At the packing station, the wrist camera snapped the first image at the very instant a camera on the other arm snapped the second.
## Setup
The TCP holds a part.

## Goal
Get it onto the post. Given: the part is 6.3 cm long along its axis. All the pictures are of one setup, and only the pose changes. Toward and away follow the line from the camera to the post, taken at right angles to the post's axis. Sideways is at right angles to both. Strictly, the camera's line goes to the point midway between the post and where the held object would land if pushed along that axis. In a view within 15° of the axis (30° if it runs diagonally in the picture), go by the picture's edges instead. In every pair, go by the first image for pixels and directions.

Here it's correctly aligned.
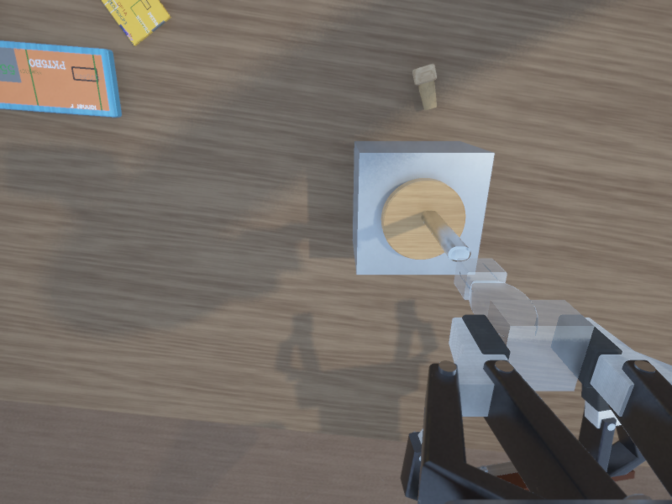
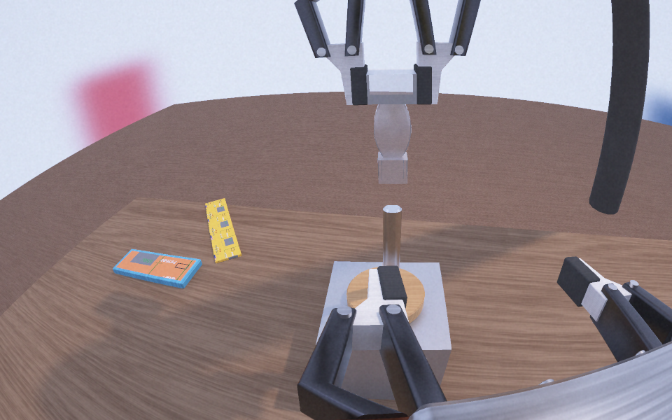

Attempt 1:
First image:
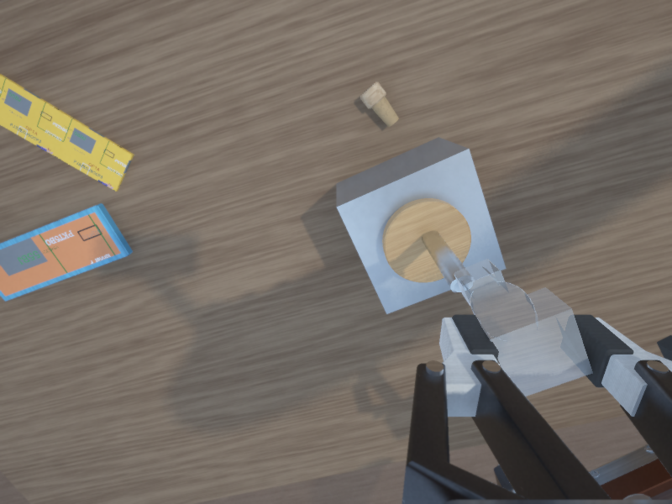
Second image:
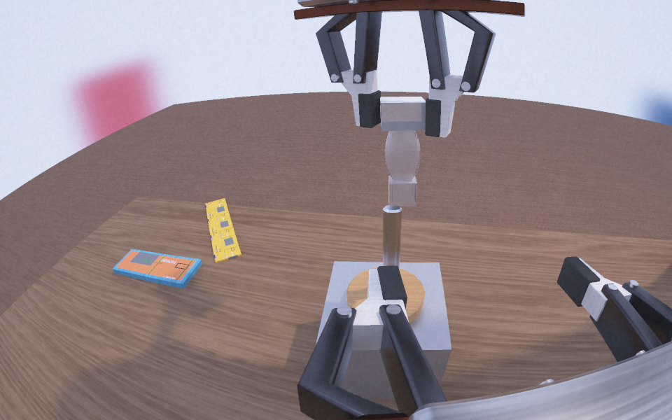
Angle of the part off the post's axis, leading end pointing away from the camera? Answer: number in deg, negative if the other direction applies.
4
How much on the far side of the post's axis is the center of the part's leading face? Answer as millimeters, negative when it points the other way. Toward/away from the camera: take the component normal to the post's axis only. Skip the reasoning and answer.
-1.8
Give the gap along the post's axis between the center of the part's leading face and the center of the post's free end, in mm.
2.2 mm

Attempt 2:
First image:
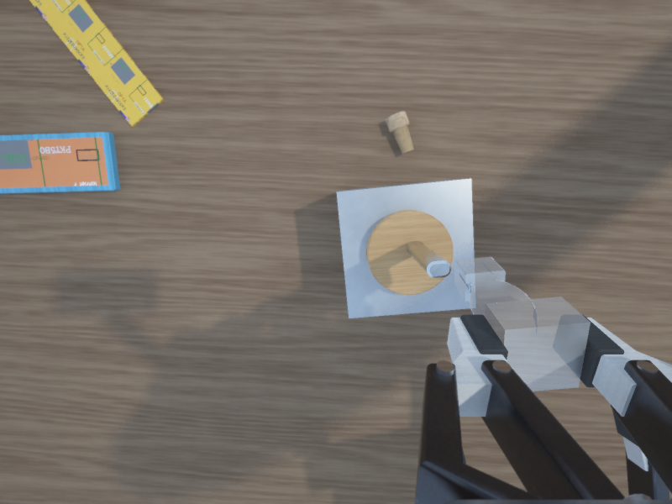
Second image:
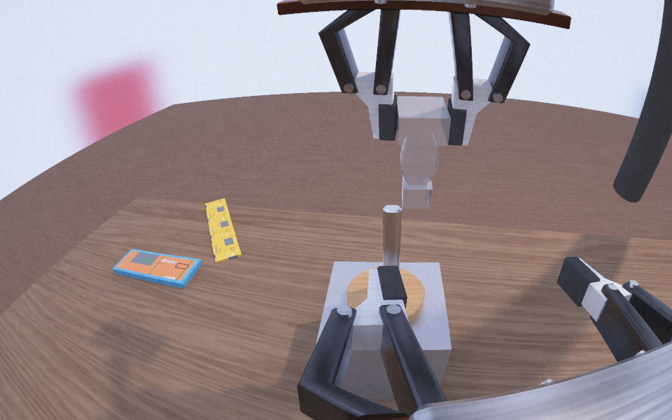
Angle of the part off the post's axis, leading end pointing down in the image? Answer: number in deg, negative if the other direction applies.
-13
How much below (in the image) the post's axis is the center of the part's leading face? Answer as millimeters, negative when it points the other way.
-0.6
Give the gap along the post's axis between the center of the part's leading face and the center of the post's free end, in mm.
4.9 mm

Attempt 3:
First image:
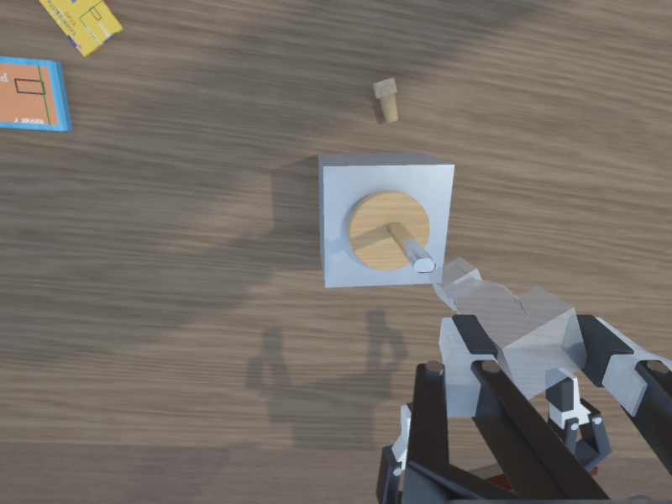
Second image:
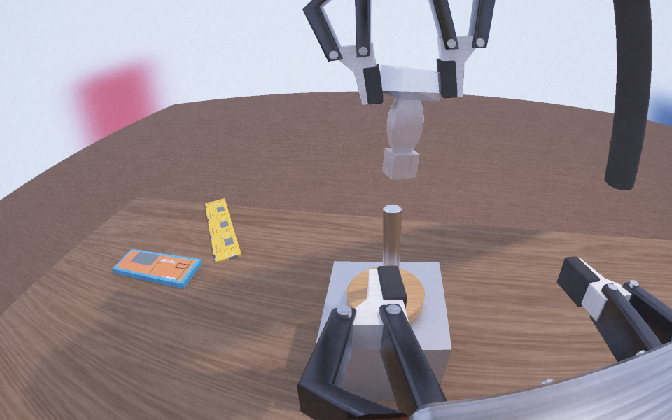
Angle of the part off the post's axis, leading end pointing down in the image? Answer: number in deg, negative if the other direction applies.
2
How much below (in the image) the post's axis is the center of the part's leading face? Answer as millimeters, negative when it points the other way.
-3.9
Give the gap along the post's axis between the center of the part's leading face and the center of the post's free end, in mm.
20.4 mm

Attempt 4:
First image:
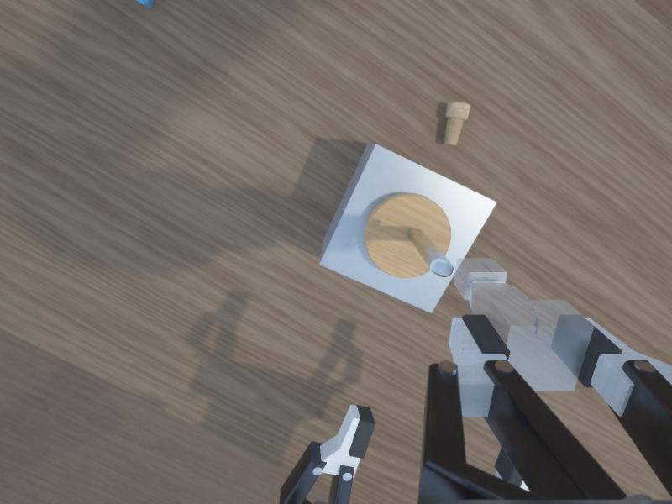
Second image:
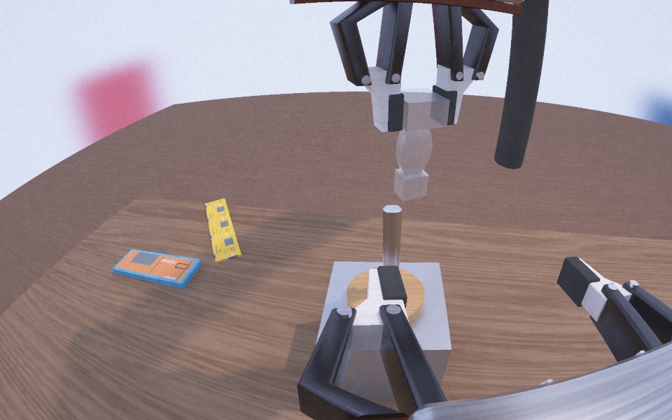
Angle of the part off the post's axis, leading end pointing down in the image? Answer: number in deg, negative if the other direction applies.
-6
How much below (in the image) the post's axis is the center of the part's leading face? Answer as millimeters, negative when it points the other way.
-1.2
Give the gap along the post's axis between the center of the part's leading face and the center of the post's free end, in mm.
6.5 mm

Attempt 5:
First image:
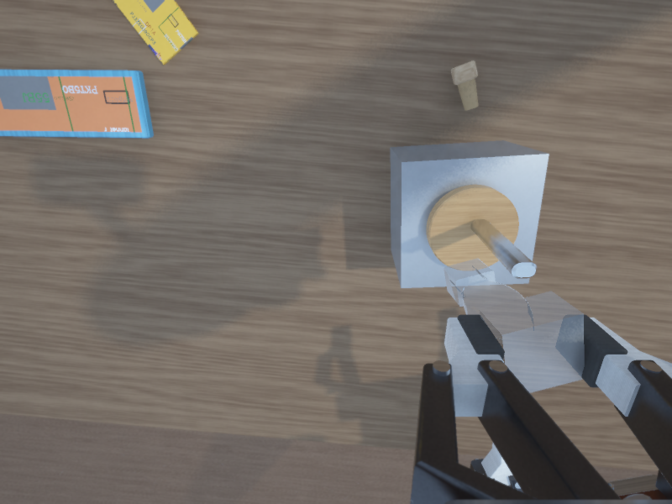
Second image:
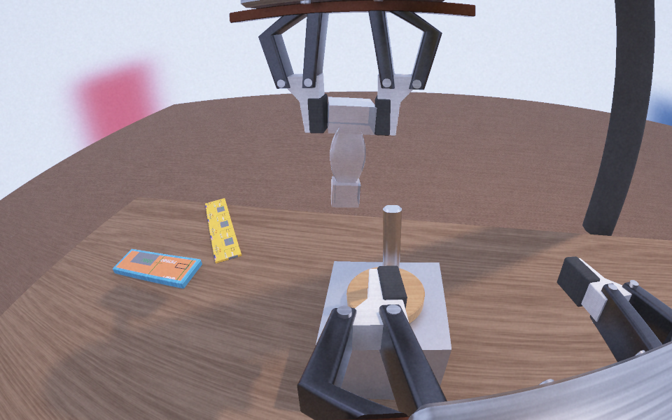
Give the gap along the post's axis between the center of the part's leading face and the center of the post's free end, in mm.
2.8 mm
